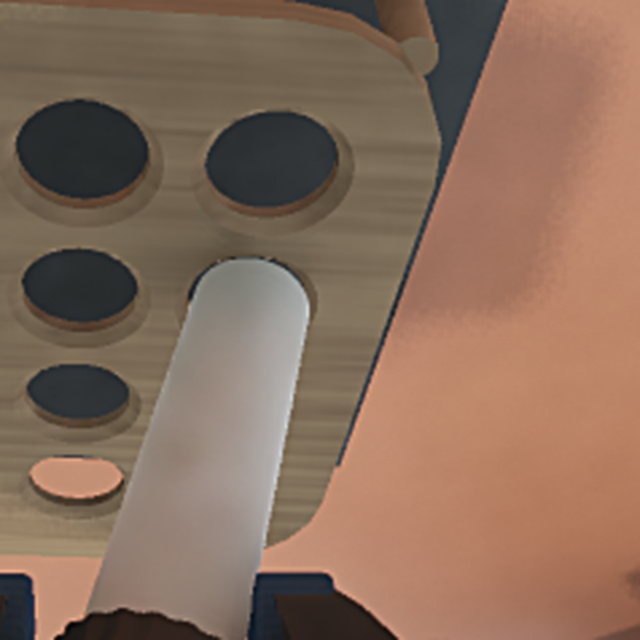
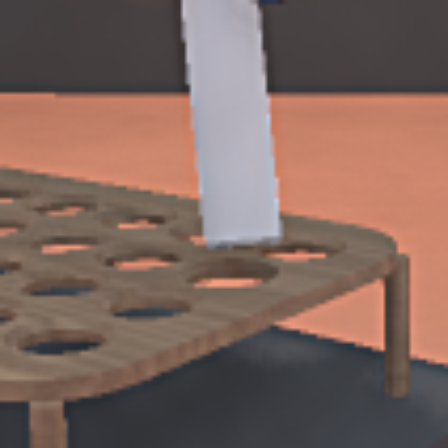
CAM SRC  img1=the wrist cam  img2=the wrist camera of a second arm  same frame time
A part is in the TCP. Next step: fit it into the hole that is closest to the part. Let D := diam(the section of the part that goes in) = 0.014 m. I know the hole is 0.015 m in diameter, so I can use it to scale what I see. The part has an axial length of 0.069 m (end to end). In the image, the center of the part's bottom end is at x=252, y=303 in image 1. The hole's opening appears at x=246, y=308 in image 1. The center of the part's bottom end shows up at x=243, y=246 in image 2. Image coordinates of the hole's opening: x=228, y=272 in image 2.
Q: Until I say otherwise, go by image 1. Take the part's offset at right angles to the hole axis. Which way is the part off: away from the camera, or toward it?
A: toward
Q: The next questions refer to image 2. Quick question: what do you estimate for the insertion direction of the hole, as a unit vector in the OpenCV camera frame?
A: [0.05, 0.97, 0.22]
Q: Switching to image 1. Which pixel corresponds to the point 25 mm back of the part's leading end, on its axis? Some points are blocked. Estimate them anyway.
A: x=216, y=436
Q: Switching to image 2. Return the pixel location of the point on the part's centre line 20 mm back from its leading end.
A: x=232, y=136
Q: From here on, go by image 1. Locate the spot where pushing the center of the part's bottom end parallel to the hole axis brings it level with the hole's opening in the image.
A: x=250, y=281
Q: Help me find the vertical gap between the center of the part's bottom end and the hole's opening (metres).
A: 0.0038
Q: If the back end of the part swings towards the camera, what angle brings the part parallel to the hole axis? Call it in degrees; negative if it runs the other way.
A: -13
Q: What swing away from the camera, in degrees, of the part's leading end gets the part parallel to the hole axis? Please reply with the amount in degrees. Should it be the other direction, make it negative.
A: -13
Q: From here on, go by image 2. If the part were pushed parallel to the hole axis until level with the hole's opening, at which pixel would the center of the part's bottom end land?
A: x=244, y=266
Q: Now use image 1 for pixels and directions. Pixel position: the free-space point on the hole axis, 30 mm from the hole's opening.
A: x=262, y=505
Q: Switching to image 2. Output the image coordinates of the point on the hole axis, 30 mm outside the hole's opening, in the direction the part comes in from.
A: x=223, y=107
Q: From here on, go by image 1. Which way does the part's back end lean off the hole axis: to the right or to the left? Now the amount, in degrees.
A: 11° left
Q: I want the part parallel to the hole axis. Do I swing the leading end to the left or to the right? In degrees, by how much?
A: 11° left
